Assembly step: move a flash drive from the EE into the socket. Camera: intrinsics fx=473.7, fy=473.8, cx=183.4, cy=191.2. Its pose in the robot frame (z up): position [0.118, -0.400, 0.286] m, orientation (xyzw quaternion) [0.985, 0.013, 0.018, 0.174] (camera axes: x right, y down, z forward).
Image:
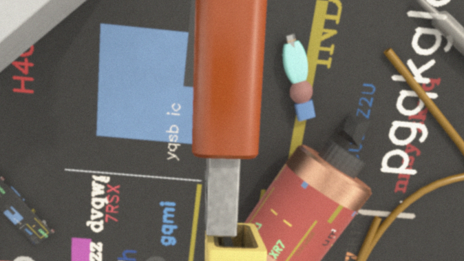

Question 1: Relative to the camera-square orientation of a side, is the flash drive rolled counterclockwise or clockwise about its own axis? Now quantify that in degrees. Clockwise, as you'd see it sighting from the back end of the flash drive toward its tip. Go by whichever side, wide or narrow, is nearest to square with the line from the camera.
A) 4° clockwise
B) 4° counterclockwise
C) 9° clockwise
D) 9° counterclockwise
B
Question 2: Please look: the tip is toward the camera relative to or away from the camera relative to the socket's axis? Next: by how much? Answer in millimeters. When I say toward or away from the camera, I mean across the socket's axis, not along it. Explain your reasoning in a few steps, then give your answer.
Tip at (219, 224), socket at (233, 235)
Gap along the axis ≈ 1.9 mm
Pushed straight in, it lands at (218, 236)
Its miss has a component of 1.7 px toward the camera
Scale that way ≈ 1.7 px/mm
Offset = 1.7 / 1.7 = 1.0 mm
Answer: 1.0 mm toward
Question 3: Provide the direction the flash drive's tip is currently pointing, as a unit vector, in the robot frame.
[0.01, -0.99, 0.11]
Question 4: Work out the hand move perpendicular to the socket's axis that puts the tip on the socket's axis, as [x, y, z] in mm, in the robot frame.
[2.5, -0.1, -0.6]
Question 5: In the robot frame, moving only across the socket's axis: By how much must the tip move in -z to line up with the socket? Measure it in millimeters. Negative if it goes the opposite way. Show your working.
Move right ≈ 2.4 mm, along [0.99, 0.02, 0.13]
Move away from the camera ≈ 1.0 mm, along [0.13, -0.16, -0.98]
z: 2.4 × 0.13 + 1.0 × -0.98 = -0.7 mm
Answer: 0.7
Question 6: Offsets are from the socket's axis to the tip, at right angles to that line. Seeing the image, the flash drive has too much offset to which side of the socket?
The left
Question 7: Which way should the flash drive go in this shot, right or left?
It should go right.
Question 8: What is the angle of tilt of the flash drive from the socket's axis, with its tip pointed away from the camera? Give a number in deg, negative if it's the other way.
3
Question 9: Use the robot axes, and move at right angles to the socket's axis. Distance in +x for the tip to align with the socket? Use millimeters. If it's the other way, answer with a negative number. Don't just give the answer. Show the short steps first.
Move right ≈ 2.4 mm, along [0.99, 0.02, 0.13]
Move away from the camera ≈ 1.0 mm, along [0.13, -0.16, -0.98]
x: 2.4 × 0.99 + 1.0 × 0.13 = 2.5 mm
Answer: 2.5
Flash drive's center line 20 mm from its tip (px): (224, 97)
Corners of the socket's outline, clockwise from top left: (215, 224), (245, 225), (254, 247), (218, 246)
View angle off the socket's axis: 74°
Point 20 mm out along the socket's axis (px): (239, 110)
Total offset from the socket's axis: 2.6 mm
